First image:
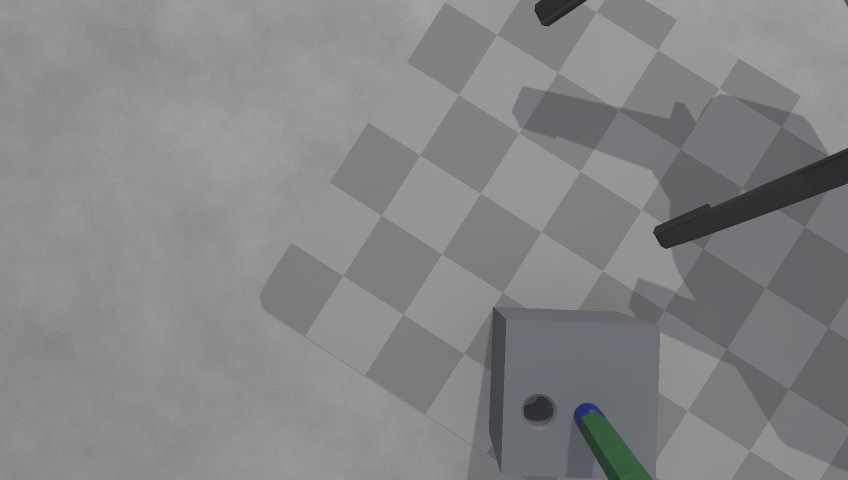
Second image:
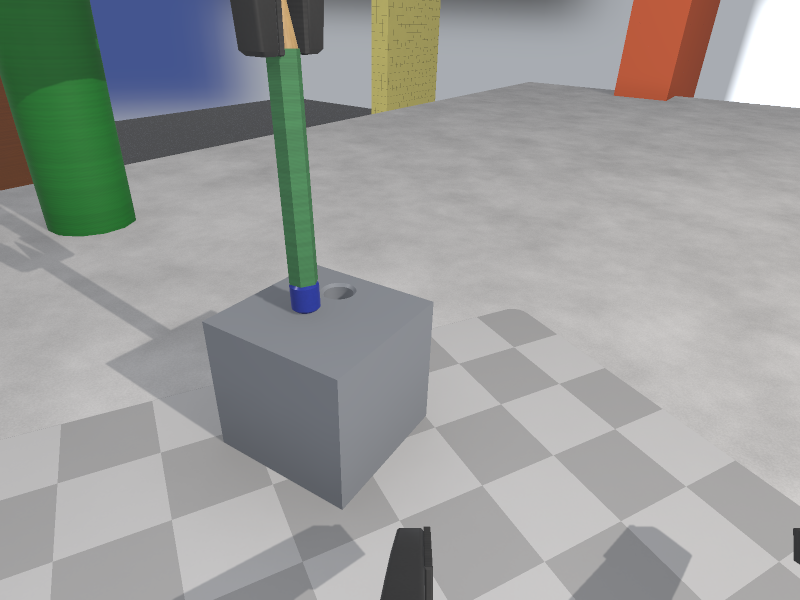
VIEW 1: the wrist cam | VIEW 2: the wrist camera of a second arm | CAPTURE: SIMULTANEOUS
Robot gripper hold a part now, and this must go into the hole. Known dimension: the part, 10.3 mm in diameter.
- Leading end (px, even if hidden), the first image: x=587, y=415
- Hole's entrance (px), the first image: x=538, y=412
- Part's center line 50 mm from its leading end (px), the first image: x=623, y=470
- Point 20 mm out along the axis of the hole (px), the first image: x=548, y=427
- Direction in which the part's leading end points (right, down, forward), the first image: [0.05, -0.04, 1.00]
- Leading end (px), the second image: x=306, y=308
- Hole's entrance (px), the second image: x=338, y=290
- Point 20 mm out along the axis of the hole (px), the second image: x=336, y=242
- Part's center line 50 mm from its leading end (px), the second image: x=293, y=166
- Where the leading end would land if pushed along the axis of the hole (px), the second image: x=306, y=309
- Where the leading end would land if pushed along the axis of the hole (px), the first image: x=586, y=415
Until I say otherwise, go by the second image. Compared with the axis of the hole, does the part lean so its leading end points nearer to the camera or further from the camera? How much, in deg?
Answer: Nearer, 3 deg
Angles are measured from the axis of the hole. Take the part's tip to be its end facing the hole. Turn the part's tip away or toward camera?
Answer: away
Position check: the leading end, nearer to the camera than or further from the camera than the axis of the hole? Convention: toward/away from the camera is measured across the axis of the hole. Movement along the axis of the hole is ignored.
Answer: Nearer
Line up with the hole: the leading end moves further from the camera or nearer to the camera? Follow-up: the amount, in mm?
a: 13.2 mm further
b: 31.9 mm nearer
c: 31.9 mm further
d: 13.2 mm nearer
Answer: a
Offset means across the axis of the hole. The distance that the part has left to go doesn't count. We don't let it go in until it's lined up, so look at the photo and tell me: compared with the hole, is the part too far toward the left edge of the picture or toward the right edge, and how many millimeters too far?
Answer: Toward the left edge, 12.0 mm
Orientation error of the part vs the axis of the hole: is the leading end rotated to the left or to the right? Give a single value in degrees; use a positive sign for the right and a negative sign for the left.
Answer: 1
